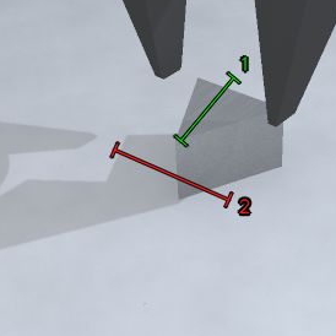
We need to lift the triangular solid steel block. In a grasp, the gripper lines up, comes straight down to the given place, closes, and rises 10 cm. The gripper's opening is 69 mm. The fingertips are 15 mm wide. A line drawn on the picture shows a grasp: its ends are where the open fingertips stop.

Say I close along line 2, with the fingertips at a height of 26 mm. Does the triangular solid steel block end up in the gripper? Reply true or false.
false
